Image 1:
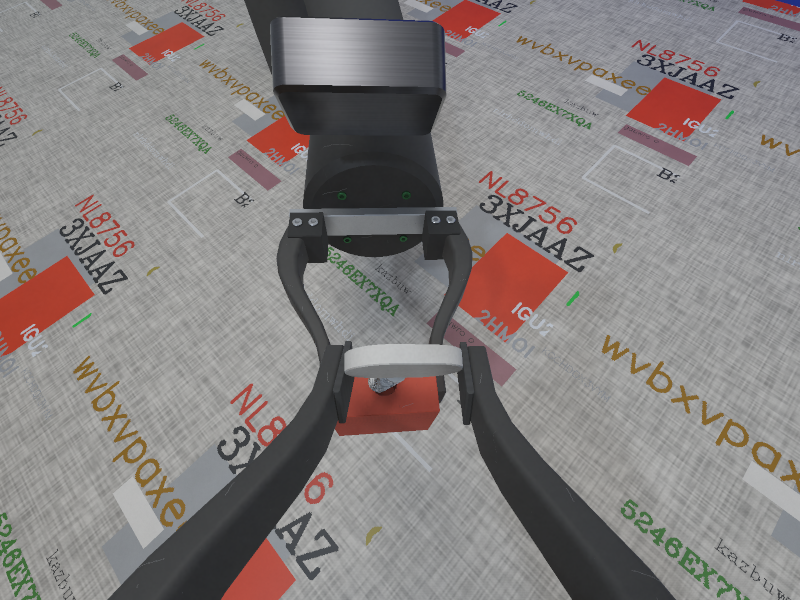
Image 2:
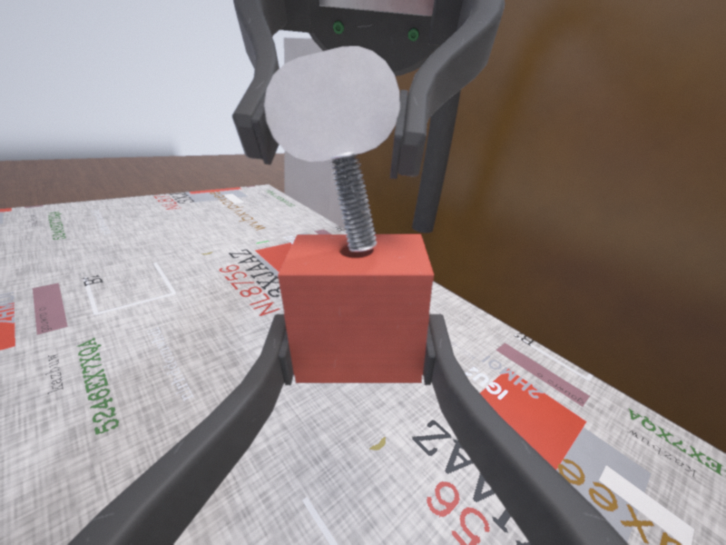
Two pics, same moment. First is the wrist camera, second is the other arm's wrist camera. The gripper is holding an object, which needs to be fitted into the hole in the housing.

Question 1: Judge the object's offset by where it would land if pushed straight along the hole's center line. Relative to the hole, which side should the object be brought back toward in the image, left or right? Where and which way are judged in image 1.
Right

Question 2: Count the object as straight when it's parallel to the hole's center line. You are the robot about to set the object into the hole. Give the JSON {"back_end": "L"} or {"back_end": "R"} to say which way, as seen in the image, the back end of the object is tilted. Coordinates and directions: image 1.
{"back_end": "R"}

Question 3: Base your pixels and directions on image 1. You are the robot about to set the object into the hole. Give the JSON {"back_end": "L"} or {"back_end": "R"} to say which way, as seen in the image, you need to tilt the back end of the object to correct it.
{"back_end": "L"}

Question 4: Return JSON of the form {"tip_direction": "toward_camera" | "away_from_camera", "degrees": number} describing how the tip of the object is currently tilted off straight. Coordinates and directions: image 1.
{"tip_direction": "away_from_camera", "degrees": 8.4}

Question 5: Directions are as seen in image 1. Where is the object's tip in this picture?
(378, 381)

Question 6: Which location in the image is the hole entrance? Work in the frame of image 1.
(384, 382)

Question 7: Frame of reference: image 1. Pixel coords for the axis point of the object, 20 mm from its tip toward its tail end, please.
(391, 371)

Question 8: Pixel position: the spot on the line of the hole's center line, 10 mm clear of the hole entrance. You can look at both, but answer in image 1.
(384, 373)

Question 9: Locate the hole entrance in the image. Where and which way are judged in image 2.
(356, 250)

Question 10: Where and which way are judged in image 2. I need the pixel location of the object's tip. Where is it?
(363, 247)

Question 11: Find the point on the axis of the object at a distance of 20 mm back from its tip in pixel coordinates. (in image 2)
(347, 172)

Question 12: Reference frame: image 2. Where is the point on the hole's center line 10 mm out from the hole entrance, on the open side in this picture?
(355, 215)

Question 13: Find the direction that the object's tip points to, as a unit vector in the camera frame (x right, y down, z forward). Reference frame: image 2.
[0.20, 0.91, 0.36]

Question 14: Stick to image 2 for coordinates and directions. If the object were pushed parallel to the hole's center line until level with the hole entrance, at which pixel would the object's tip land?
(363, 250)

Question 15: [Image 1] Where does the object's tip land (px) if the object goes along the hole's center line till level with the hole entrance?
(378, 382)

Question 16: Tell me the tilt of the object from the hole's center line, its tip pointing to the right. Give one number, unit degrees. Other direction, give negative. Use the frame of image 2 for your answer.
+10.9
